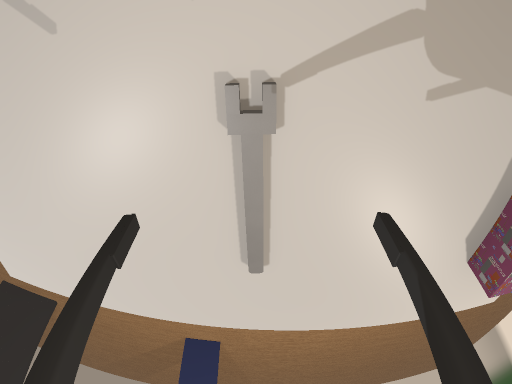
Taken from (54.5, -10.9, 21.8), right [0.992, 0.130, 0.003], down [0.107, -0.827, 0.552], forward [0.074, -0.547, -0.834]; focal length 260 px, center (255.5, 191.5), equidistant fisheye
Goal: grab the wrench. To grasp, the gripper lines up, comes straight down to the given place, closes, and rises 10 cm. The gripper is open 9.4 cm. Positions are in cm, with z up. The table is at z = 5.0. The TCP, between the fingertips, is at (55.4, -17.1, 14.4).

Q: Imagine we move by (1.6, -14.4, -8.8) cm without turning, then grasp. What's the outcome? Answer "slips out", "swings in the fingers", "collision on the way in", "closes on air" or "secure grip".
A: closes on air

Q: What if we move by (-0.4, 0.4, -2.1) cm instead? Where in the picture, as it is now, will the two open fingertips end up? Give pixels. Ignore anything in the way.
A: (144, 182) and (353, 181)

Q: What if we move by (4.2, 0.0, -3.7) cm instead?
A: (246, 182) and (412, 182)

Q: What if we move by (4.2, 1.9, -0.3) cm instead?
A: (247, 186) and (460, 186)

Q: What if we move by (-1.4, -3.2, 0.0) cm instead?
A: (123, 266) and (320, 270)
